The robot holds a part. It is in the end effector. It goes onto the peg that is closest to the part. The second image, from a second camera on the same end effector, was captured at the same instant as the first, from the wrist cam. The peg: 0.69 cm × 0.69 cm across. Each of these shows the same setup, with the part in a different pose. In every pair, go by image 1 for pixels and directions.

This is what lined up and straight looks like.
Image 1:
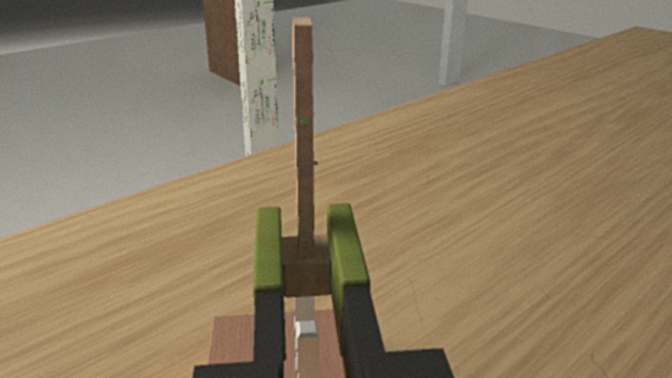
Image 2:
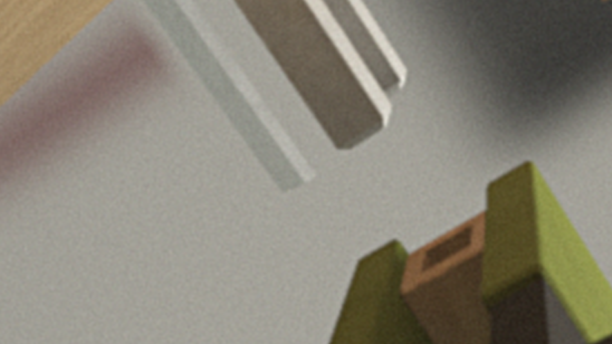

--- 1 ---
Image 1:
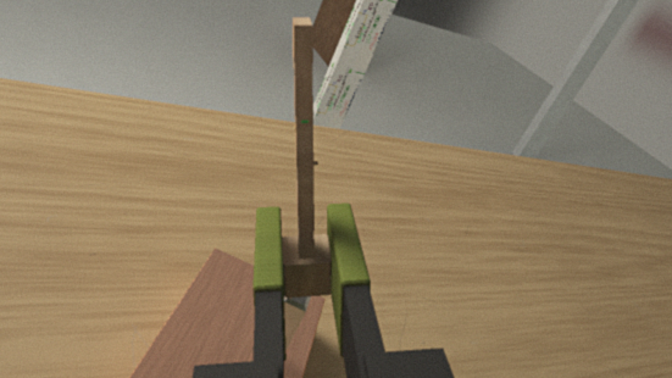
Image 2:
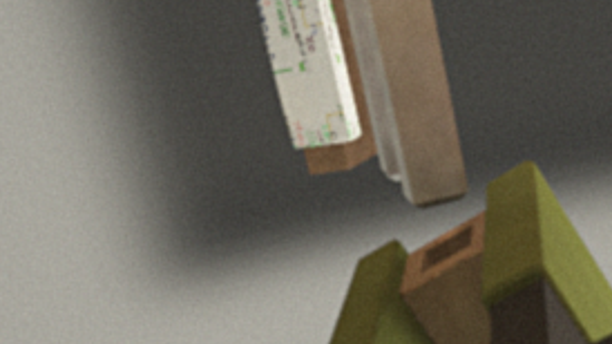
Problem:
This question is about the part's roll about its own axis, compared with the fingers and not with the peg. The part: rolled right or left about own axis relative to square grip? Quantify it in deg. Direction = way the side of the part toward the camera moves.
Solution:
0 deg
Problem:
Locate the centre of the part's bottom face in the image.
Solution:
(306, 281)
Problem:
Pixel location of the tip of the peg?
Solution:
(299, 296)
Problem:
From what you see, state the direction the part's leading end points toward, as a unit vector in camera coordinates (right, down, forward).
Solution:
[0.00, 0.92, 0.40]

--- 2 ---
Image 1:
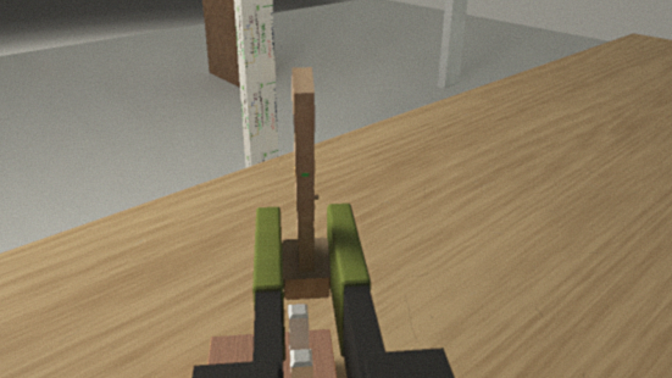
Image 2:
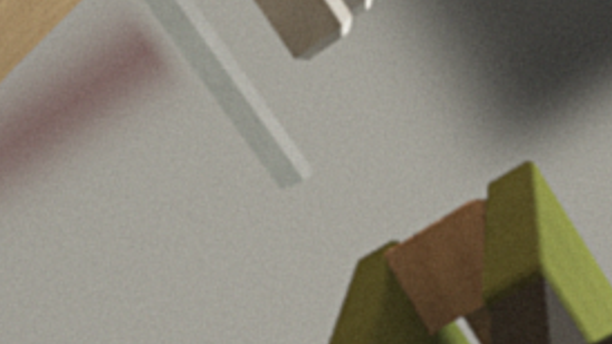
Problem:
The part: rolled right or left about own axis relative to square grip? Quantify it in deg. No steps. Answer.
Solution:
left, 1 deg
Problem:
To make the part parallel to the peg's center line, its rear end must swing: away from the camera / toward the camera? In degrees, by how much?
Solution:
away, 20 deg
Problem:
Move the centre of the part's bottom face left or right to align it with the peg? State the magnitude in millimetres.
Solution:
left, 2 mm
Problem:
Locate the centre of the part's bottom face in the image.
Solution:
(306, 279)
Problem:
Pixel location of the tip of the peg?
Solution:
(301, 355)
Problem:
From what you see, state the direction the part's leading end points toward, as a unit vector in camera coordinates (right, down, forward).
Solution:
[-0.01, 0.72, 0.69]

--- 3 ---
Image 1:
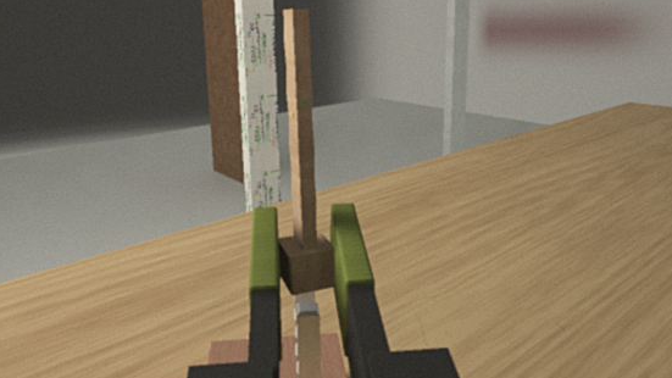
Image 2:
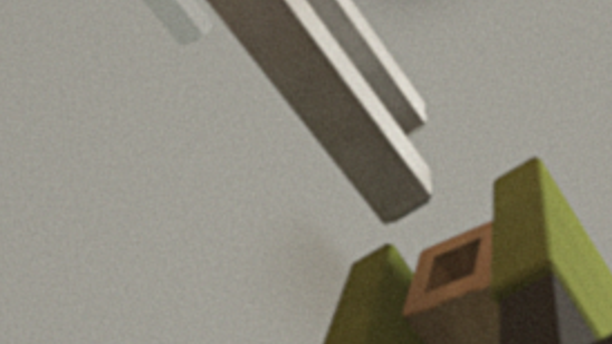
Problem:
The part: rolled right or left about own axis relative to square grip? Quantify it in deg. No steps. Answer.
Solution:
right, 14 deg
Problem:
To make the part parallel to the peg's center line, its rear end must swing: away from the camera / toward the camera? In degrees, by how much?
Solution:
0 deg
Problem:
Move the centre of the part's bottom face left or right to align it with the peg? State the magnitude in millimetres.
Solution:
0 mm
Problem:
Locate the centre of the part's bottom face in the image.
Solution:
(307, 280)
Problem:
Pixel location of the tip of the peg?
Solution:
(307, 306)
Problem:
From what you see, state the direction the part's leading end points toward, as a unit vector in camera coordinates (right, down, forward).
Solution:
[0.03, 0.98, 0.22]

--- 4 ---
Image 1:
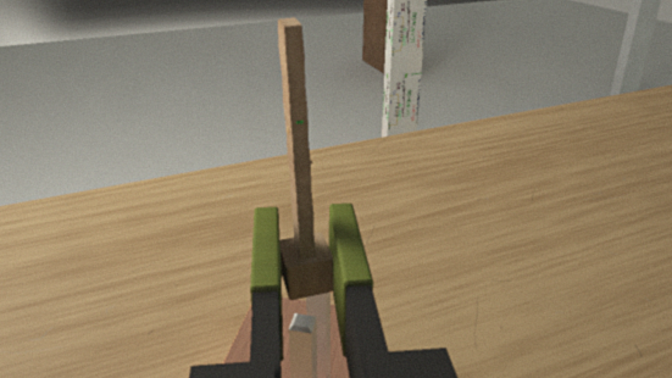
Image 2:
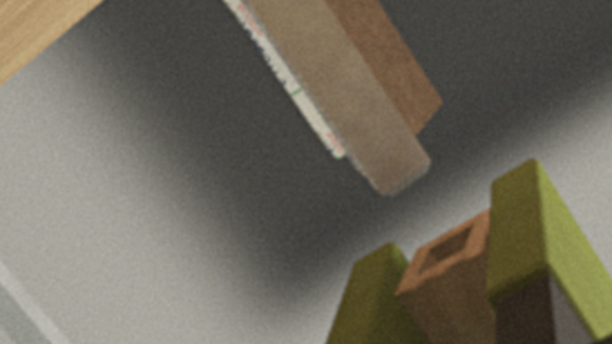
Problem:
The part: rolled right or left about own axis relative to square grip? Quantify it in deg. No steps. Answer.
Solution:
right, 9 deg
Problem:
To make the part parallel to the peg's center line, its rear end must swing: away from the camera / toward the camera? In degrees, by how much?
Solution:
0 deg
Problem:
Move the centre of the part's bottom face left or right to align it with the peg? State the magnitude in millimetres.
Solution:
left, 2 mm
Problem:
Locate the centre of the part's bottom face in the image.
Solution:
(307, 281)
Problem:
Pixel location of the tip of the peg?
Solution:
(302, 320)
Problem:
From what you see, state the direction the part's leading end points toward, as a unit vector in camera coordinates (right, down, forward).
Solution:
[0.04, 0.91, 0.41]
